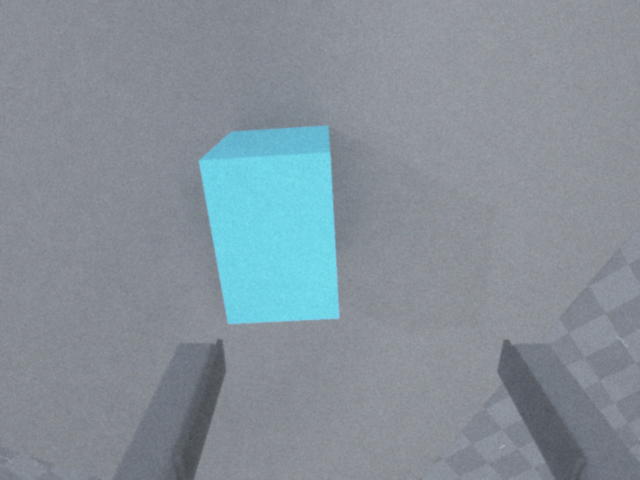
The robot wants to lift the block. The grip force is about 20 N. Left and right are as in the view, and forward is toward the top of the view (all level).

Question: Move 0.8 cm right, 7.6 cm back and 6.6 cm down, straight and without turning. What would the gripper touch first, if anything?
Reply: Nothing

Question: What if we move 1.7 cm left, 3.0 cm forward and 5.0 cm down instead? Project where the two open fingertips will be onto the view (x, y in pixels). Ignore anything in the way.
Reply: [196, 184] and [406, 184]

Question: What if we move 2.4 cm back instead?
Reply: [232, 423] and [485, 424]
